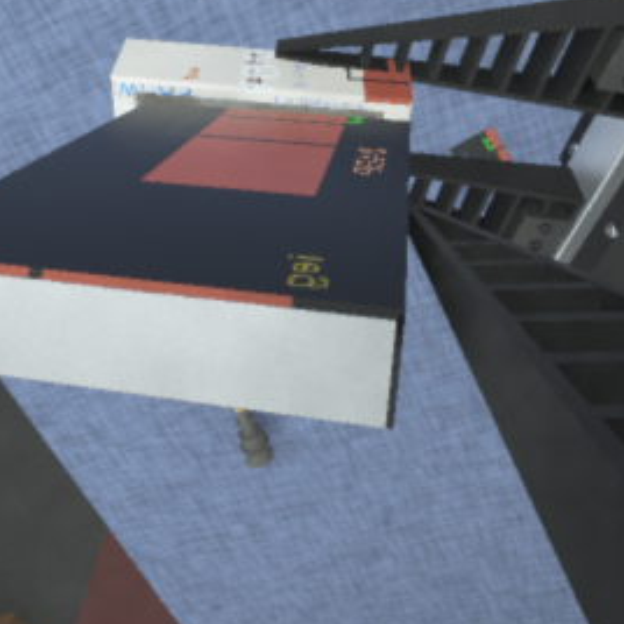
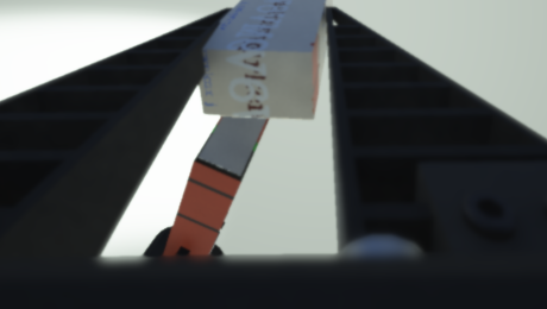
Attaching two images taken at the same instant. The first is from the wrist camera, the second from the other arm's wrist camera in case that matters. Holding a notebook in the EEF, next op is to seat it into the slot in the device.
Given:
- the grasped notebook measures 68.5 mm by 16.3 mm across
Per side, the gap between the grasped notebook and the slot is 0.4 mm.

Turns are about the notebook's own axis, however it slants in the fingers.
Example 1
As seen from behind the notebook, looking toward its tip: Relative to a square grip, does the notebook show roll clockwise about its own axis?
Yes
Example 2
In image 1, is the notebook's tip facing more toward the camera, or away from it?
Away
